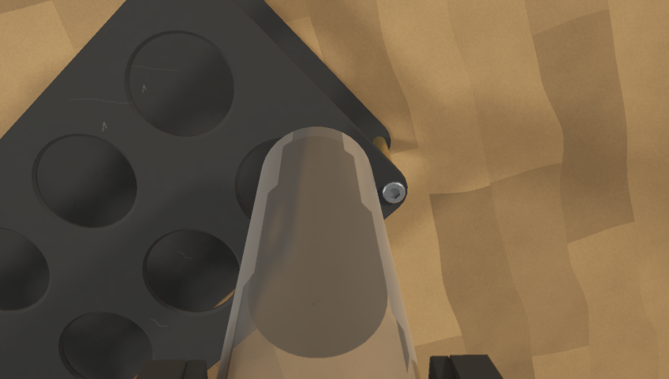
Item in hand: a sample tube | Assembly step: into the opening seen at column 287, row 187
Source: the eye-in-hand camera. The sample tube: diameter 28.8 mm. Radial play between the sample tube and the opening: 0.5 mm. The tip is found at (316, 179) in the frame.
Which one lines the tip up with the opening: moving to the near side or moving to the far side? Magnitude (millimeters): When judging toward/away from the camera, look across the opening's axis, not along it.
Far side, 13 mm
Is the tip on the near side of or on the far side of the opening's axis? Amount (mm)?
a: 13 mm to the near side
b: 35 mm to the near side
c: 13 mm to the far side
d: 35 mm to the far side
a
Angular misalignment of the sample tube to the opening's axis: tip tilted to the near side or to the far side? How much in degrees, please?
0°
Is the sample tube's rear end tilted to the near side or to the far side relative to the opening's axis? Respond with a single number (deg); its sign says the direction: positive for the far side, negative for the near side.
0
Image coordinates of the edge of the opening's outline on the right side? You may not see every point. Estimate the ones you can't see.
(336, 189)
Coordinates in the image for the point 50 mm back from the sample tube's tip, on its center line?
(317, 275)
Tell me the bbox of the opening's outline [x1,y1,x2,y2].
[238, 140, 336, 231]
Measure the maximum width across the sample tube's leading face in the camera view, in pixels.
100 px
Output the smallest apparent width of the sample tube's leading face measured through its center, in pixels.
93 px
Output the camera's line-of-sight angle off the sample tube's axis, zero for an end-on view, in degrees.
21°
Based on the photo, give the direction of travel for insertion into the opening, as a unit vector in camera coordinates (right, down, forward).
[-0.03, -0.38, 0.93]
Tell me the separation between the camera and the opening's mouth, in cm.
19.6 cm
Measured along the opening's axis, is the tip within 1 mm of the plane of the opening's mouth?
No
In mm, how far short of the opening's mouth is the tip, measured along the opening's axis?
26 mm
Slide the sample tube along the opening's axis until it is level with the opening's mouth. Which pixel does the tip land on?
(316, 147)
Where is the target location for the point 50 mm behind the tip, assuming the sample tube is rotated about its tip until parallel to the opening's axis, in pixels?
(317, 275)
